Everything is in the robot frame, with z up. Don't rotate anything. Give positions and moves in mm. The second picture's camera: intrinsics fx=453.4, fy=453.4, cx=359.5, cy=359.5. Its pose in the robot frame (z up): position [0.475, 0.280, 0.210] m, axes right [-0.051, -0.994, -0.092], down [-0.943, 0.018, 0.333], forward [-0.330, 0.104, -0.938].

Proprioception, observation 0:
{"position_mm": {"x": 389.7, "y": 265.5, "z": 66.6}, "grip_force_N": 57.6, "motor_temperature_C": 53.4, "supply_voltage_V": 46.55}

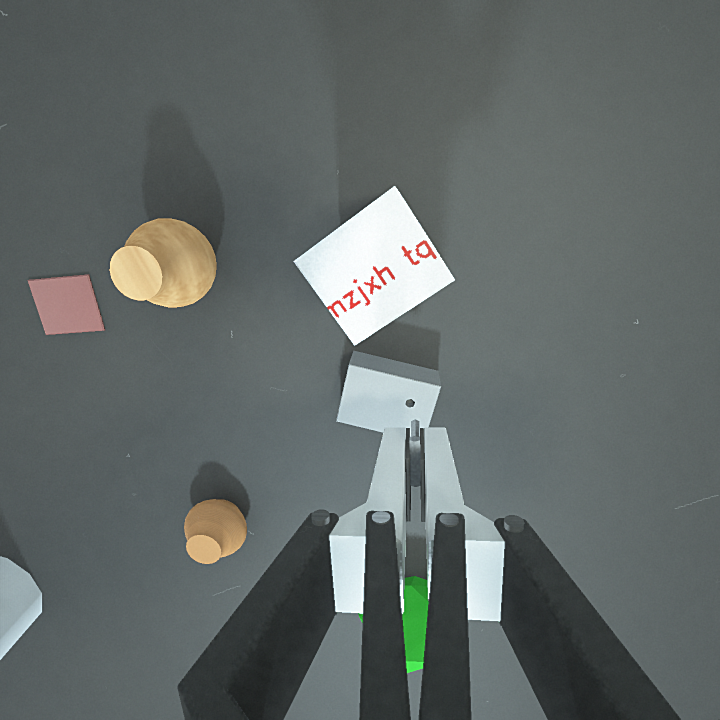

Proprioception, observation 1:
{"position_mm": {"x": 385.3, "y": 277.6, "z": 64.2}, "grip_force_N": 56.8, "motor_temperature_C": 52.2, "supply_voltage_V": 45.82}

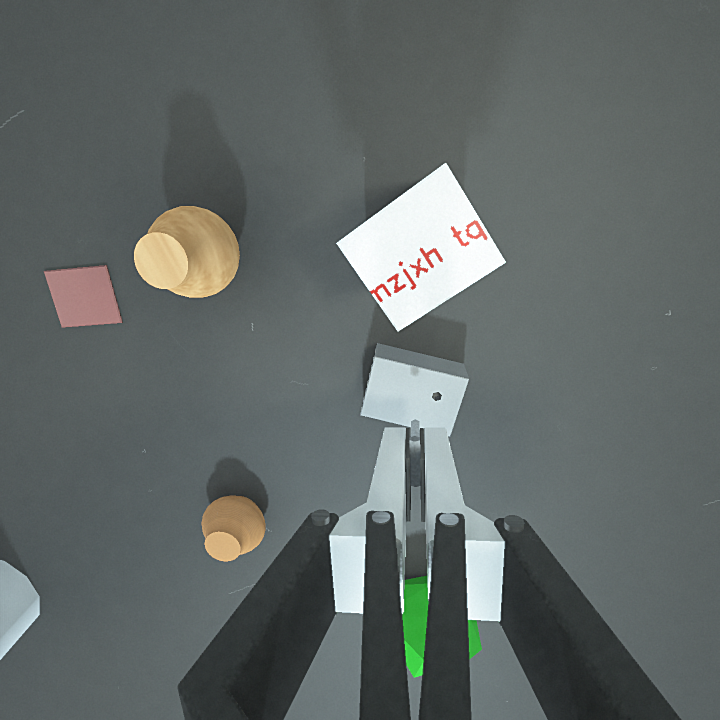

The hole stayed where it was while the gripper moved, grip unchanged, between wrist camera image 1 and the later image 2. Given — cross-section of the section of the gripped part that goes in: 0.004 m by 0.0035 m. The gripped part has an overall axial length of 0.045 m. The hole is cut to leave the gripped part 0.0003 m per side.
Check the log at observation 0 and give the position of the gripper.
{"x": 389.7, "y": 265.5, "z": 66.6}
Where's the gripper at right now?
{"x": 385.3, "y": 277.6, "z": 64.2}
